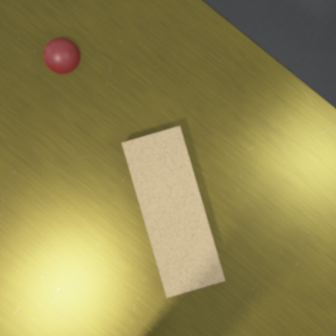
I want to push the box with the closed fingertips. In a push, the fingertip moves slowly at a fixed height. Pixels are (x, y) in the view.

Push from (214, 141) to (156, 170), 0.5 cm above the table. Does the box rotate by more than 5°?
Yes.
